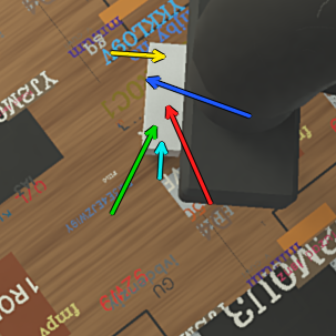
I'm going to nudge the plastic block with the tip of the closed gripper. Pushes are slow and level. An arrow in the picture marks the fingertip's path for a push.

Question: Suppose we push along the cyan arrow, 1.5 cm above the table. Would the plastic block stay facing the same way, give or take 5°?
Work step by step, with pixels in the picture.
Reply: The push goes from (159, 178) to (161, 143).
In the picture, it goes mostly up.
The center of mass is at (164, 100).
The push's line passes through the center of mass.
Pushing up, through the center of mass, slides it with almost no turn.
Answer: Yes
